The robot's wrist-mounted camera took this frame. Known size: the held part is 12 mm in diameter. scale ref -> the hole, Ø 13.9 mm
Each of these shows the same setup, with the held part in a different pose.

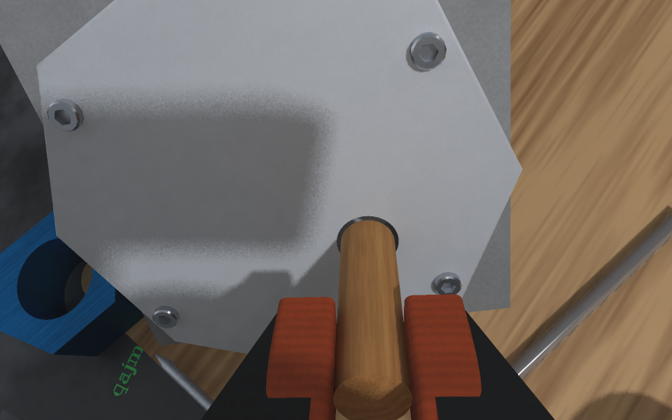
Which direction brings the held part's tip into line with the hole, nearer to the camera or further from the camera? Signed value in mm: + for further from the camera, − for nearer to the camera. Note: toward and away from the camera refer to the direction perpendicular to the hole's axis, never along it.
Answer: 0
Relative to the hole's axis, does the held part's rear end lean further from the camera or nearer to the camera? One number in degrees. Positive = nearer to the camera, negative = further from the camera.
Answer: 0
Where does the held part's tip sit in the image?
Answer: (367,242)
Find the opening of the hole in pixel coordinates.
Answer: (367,242)

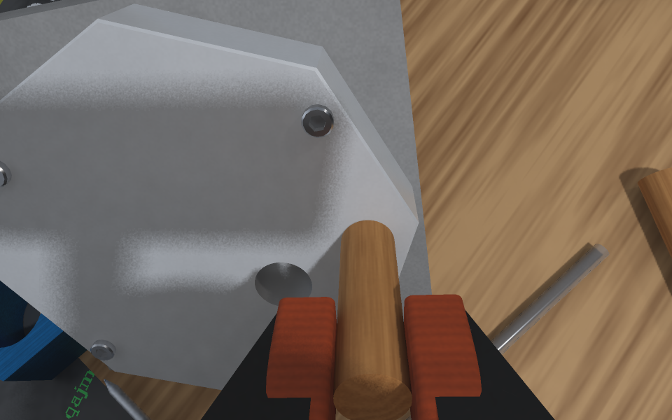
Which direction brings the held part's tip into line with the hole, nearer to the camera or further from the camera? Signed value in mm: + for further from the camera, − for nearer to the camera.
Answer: 15
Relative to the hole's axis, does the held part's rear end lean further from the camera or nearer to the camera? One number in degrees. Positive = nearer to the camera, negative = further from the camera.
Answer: 0
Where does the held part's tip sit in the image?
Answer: (367,242)
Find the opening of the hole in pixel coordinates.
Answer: (283,285)

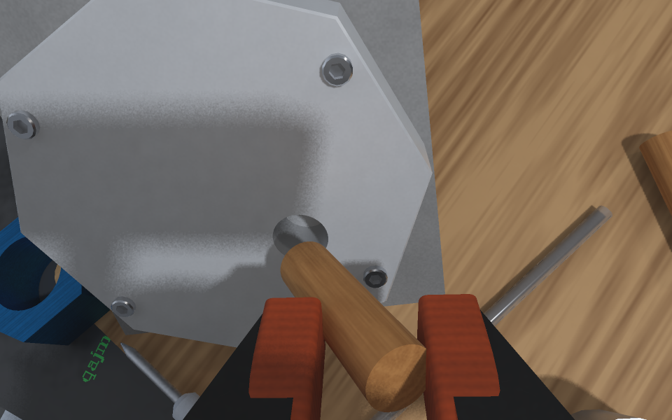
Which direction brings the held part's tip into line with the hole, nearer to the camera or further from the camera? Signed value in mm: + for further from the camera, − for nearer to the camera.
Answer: 2
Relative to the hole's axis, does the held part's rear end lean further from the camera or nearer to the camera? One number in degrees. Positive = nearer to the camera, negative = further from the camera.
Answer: 16
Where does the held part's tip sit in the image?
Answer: (305,266)
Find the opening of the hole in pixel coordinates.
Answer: (300,238)
